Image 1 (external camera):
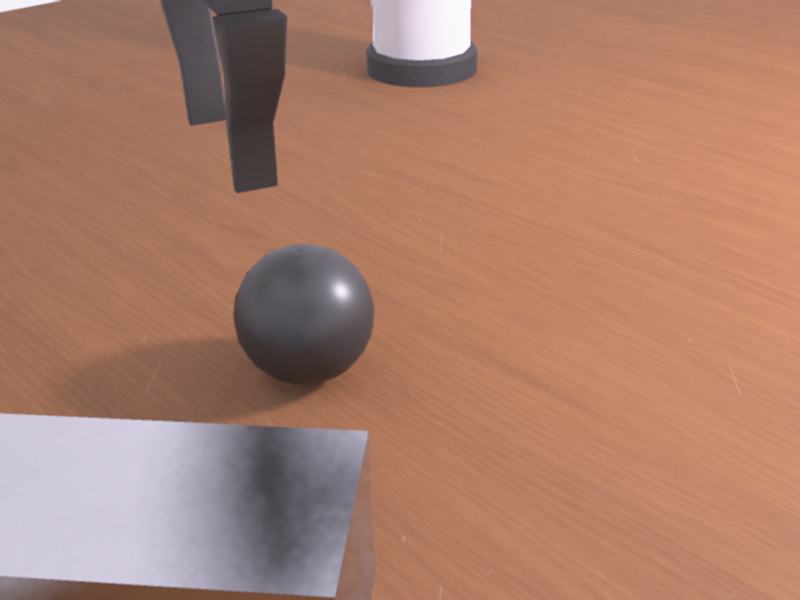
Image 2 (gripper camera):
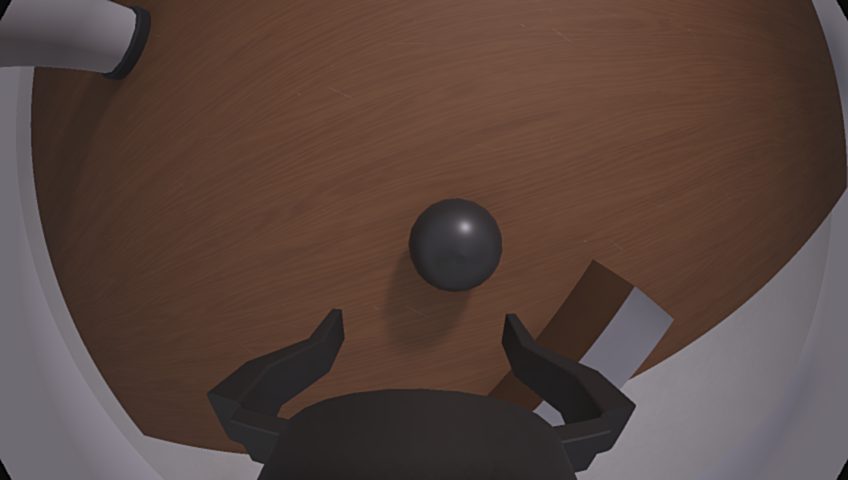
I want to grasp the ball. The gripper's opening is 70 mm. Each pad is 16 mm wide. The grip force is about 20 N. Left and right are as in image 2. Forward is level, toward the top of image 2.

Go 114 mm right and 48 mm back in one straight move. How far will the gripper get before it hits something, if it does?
All the way
